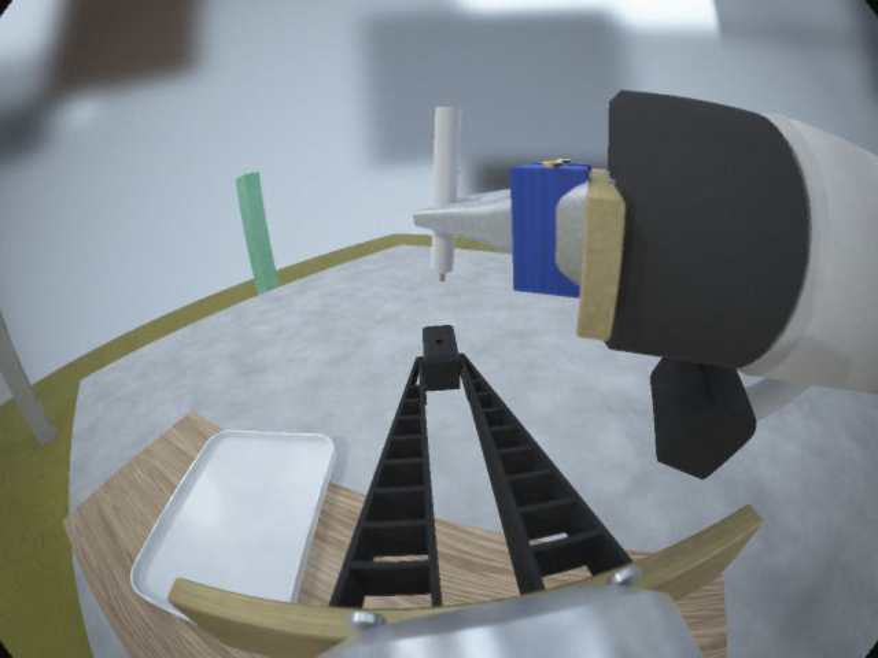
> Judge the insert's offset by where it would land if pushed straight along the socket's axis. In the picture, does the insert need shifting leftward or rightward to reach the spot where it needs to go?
It needs shifting leftward.

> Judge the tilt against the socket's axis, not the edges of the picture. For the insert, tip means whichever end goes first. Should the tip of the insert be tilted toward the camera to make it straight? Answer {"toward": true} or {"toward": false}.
{"toward": true}

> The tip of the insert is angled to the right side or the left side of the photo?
It is angled to the left side.

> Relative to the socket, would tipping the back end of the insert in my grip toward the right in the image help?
No

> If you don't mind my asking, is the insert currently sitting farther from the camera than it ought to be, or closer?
closer

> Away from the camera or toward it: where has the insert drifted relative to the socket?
Toward it
